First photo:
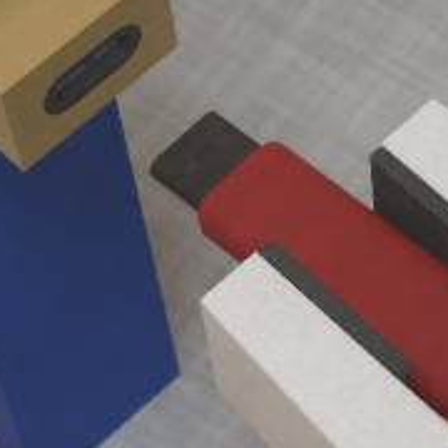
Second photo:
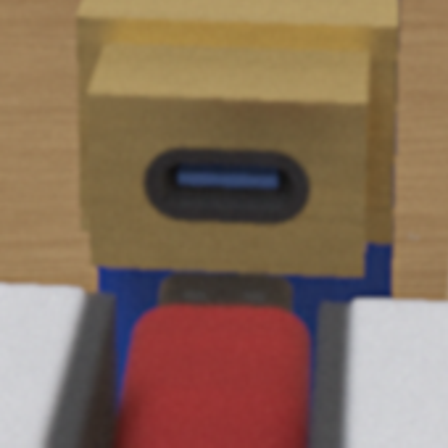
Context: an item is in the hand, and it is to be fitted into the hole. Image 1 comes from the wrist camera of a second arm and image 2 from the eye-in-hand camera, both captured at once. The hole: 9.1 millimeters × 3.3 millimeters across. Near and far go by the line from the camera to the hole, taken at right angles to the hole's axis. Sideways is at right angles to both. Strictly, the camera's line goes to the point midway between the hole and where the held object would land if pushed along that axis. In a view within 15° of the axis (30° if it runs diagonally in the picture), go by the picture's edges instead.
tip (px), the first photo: (182, 142)
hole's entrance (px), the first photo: (92, 69)
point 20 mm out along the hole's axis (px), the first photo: (247, 206)
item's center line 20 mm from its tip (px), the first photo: (346, 267)
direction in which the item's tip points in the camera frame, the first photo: [-0.74, -0.53, 0.42]
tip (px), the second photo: (226, 290)
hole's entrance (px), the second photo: (226, 185)
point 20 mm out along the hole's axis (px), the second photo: (197, 356)
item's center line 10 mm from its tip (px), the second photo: (218, 371)
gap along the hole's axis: 10.5 mm
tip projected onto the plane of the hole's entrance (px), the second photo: (239, 207)
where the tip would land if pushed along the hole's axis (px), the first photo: (102, 72)
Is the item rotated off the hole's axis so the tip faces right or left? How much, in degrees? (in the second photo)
1 degree left
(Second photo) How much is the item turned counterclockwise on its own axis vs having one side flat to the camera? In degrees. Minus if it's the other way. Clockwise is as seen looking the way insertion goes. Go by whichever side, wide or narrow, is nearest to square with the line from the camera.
+5
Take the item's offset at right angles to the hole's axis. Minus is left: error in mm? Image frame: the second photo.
1.1 mm
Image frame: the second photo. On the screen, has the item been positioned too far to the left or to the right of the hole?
It has been positioned too far to the right.
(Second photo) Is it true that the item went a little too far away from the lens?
Yes
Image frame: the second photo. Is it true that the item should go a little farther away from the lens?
No
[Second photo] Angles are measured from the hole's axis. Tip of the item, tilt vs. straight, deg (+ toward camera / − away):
-5°
